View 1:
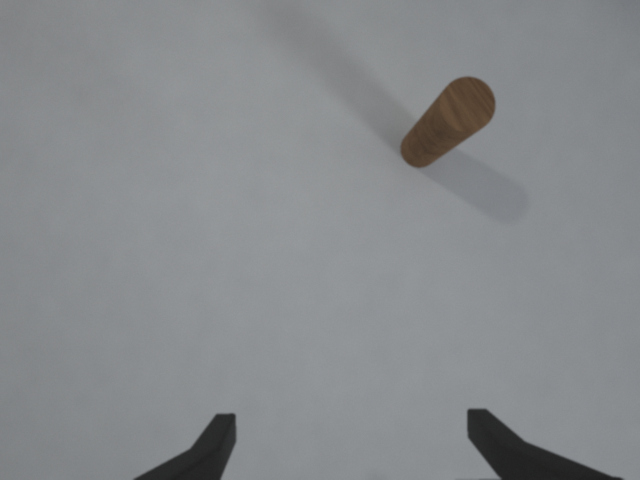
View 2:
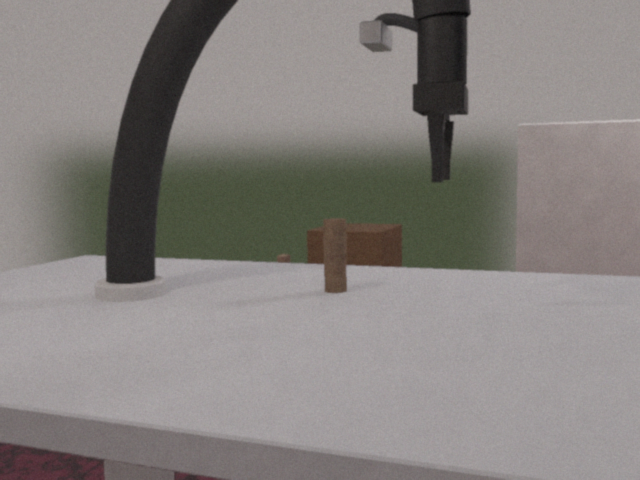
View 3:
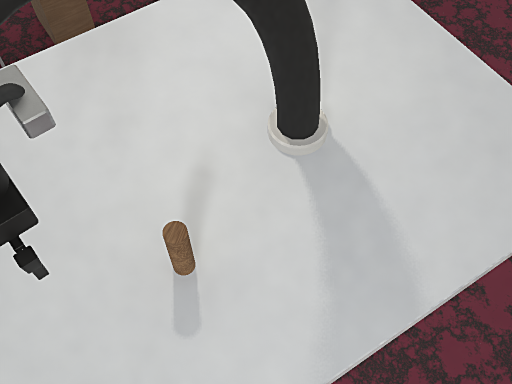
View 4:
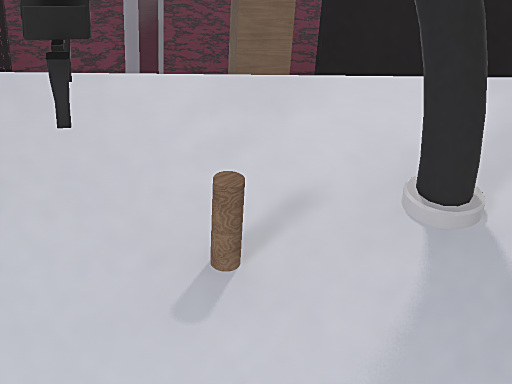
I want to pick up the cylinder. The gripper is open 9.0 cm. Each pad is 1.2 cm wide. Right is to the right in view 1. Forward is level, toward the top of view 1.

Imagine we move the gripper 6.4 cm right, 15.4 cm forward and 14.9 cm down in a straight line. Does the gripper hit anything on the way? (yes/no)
yes
